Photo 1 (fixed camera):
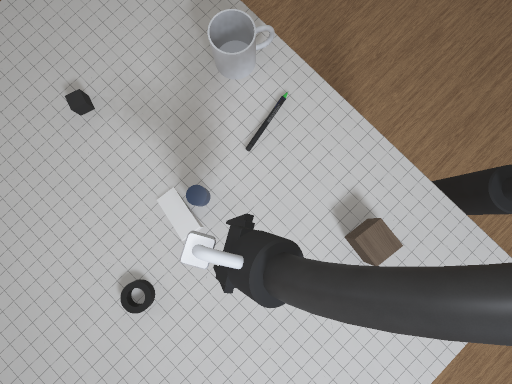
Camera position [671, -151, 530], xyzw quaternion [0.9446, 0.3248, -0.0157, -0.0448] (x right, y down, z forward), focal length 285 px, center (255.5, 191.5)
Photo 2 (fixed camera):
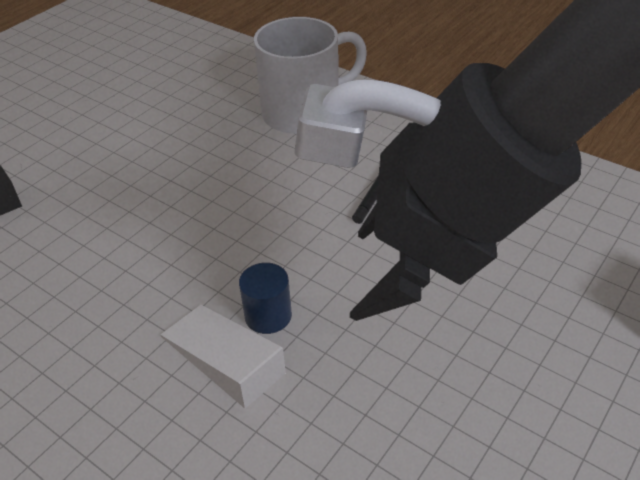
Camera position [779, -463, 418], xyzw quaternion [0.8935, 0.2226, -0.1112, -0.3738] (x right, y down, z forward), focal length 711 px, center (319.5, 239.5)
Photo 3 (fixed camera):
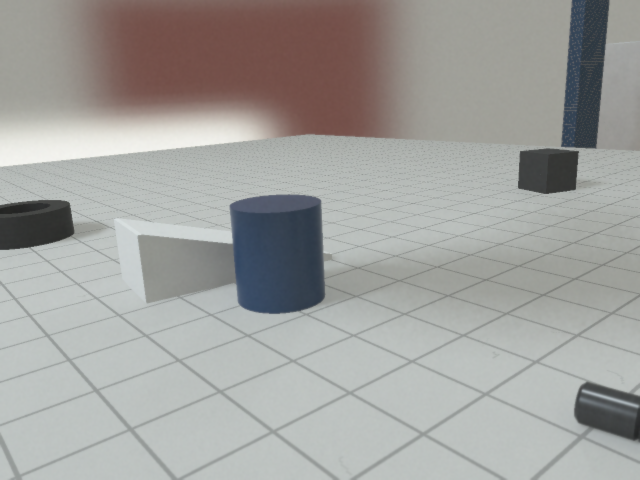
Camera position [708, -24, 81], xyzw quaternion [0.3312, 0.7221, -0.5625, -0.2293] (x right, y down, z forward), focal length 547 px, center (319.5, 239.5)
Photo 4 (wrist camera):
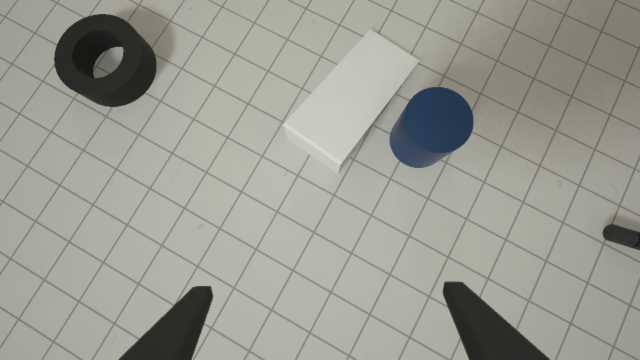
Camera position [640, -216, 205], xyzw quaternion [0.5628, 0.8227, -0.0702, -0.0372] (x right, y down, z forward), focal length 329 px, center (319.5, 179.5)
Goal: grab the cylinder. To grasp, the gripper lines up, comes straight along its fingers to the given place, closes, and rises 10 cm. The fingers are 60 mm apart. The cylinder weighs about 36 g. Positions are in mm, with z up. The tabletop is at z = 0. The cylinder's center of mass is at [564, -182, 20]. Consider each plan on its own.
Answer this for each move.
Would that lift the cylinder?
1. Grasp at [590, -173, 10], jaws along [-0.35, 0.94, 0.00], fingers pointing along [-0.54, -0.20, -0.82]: No
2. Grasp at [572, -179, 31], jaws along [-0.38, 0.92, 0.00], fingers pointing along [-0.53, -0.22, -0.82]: Yes
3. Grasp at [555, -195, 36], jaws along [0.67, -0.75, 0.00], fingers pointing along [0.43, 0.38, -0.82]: No
